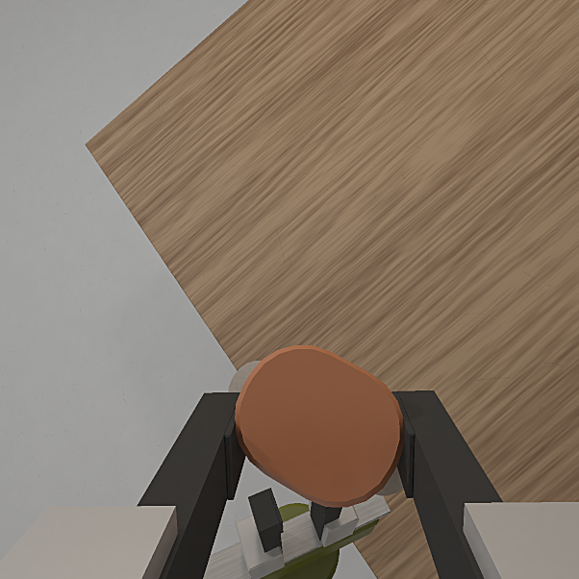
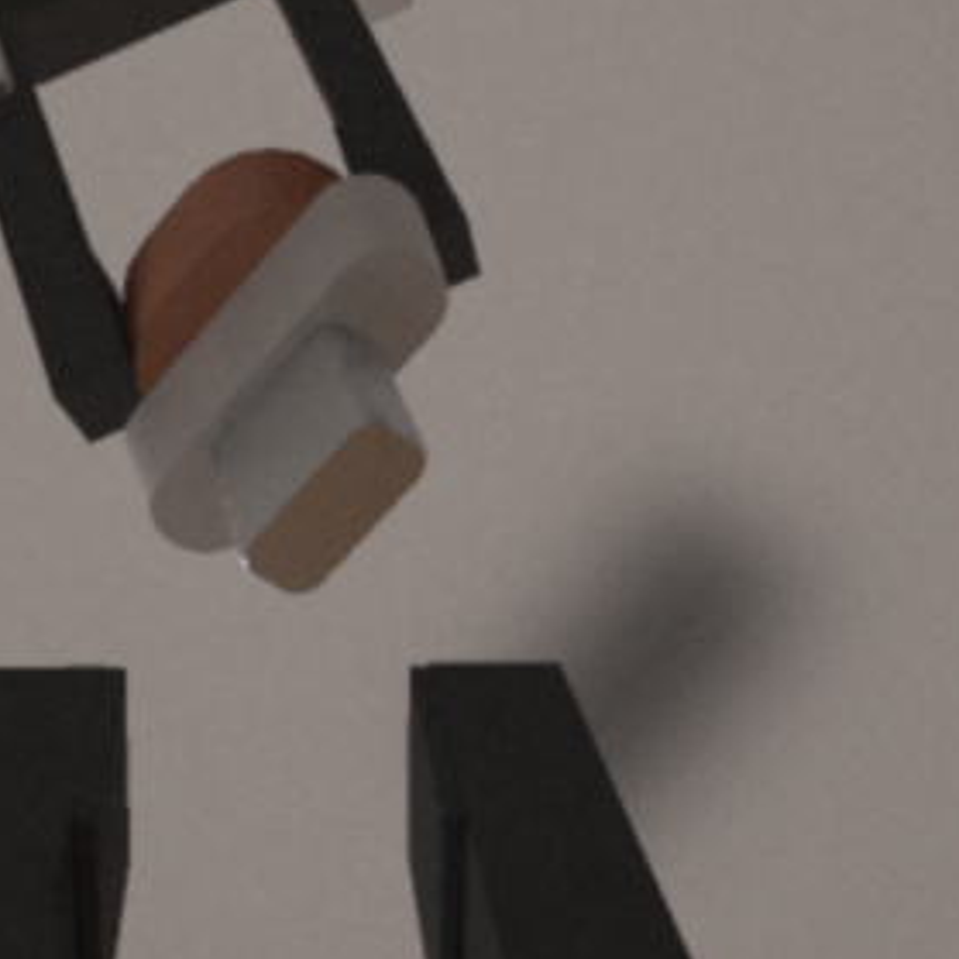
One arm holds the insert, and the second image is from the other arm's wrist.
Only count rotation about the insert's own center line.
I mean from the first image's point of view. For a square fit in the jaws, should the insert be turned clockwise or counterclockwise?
Counterclockwise

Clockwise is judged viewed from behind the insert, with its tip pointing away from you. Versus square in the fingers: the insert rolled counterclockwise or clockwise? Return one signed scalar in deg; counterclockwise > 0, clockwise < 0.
-29
